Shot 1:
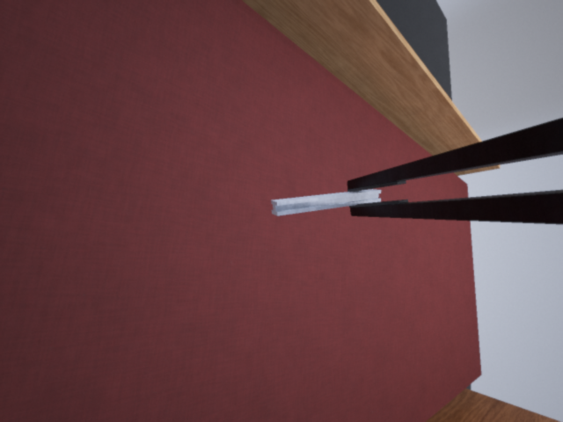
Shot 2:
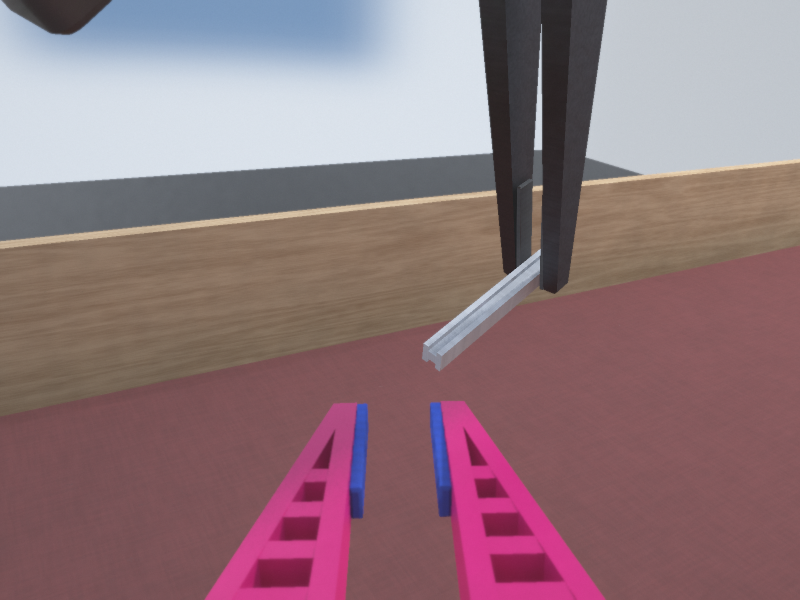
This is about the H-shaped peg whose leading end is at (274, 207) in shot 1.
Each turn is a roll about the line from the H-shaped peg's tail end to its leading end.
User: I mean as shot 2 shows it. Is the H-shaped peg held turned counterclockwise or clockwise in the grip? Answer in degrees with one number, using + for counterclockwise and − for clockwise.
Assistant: -11

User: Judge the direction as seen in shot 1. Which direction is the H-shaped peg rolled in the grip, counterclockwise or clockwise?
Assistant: clockwise
